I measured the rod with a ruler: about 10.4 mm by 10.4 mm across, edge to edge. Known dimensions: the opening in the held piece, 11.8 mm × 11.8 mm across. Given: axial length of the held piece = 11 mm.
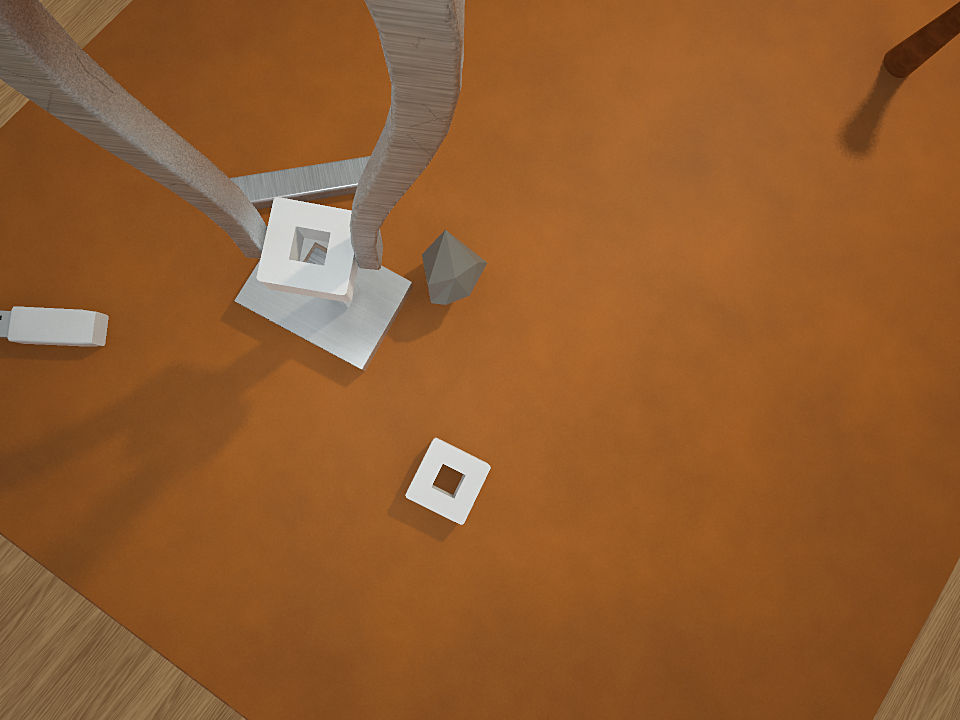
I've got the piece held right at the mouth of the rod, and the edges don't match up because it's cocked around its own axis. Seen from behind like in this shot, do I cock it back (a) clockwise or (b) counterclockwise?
a
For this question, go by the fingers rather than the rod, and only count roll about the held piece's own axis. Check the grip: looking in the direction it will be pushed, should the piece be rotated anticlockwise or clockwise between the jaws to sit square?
It should be rotated anticlockwise between the jaws.
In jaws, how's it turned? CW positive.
+5°
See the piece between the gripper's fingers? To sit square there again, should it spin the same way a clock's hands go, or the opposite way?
It should spin the opposite way to a clock's hands, by 5°.
